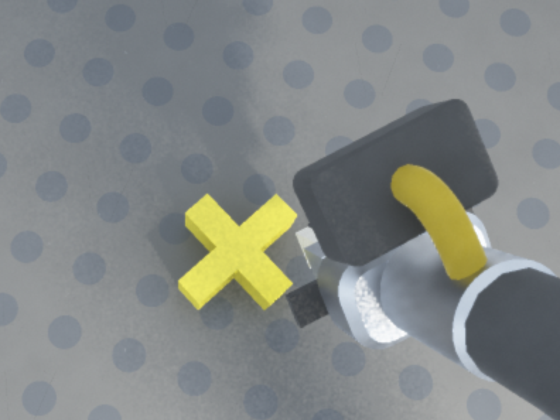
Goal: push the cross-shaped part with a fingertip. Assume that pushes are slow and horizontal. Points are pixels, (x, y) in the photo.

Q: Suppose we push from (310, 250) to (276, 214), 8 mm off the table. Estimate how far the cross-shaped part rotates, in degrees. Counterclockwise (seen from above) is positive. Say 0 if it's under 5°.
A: 18
